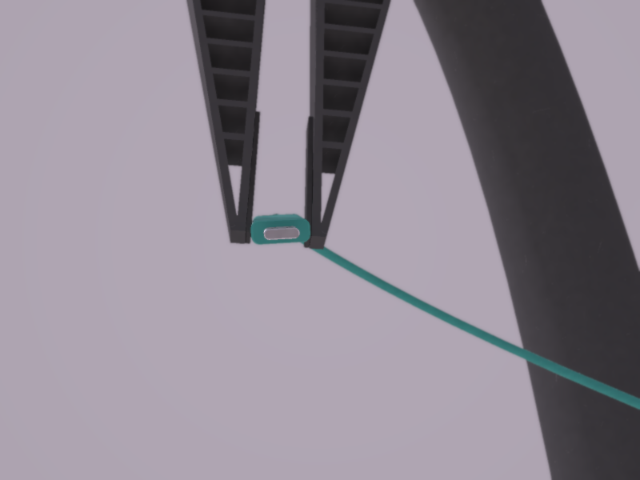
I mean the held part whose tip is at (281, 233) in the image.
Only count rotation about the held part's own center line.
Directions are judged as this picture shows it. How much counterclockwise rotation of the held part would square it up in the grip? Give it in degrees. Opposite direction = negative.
-7
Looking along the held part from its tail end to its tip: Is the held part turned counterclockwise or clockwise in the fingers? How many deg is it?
7° clockwise
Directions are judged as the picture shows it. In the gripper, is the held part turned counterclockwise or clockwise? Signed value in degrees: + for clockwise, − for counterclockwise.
-7
